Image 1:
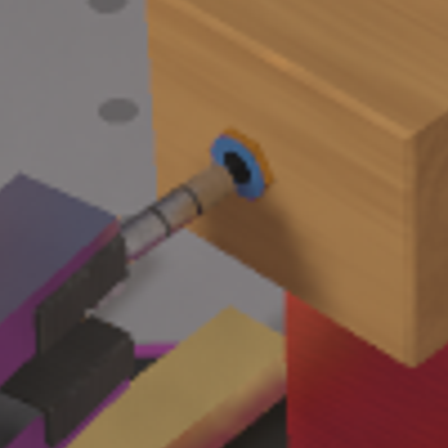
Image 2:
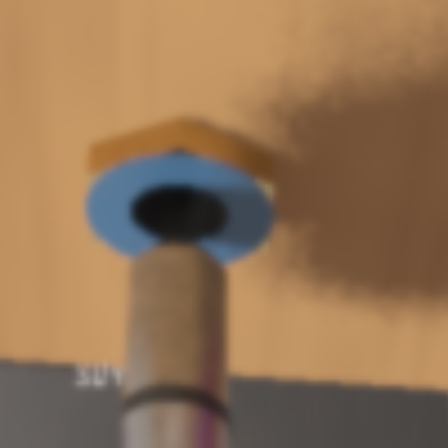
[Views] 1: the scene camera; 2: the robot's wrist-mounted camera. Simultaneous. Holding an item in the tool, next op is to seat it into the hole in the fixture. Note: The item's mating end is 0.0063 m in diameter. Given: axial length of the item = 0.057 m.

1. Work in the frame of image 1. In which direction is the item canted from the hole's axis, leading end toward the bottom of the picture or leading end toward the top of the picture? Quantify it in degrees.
0 degrees

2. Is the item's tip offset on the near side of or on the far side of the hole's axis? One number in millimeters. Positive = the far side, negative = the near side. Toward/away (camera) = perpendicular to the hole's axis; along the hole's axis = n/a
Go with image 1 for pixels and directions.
-0.1

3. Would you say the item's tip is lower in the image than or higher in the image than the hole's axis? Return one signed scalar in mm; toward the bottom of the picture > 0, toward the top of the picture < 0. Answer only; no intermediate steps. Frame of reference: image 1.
0.1

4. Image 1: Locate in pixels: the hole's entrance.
(237, 167)

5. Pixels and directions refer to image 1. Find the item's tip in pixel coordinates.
(225, 176)

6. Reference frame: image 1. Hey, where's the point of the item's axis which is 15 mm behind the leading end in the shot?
(163, 218)

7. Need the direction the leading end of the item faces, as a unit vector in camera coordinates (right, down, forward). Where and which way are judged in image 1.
[0.62, -0.51, 0.60]

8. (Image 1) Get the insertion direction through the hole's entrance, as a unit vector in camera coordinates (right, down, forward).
[0.62, -0.51, 0.60]

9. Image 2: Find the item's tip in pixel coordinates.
(178, 259)

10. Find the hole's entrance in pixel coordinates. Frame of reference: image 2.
(179, 213)

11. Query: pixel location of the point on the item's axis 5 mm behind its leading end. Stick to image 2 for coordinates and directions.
(176, 341)

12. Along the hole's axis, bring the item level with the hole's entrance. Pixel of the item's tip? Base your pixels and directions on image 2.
(179, 211)

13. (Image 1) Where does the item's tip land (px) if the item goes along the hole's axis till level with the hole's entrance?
(238, 168)

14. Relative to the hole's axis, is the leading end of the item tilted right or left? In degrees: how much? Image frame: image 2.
0 degrees
